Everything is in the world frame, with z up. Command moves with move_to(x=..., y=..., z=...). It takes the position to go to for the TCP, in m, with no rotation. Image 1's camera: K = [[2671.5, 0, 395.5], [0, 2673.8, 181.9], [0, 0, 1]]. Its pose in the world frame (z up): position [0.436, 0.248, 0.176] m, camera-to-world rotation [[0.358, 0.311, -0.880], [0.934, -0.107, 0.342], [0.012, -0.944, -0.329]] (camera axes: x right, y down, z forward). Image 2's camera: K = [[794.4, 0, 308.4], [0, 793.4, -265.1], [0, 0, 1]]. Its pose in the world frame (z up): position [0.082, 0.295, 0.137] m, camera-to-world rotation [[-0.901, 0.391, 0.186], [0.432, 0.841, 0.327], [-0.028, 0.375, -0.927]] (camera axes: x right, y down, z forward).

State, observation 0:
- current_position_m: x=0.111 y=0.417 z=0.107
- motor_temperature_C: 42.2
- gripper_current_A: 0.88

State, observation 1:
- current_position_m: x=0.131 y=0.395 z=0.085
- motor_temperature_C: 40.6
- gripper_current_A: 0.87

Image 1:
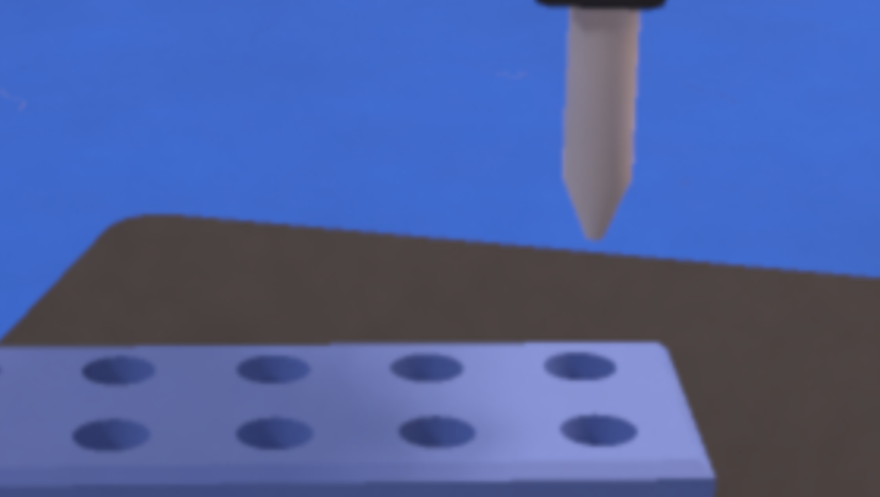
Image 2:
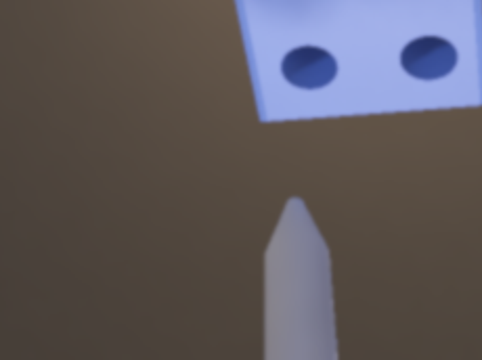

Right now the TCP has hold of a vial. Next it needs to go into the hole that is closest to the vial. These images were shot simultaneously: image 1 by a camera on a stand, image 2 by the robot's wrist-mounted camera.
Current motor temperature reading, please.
40.6 C
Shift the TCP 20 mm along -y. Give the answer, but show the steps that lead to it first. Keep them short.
Now at x=0.131 y=0.395 z=0.085
Move by x=0.000 y=-0.020 z=0.000
x: 0.131 + 0.000 = 0.131
y: 0.395 - 0.020 = 0.375
z: 0.085 + 0.000 = 0.085
So: move_to(x=0.131, y=0.375, z=0.085)
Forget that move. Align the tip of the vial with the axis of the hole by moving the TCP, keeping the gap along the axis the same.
move_to(x=0.130, y=0.397, z=0.085)
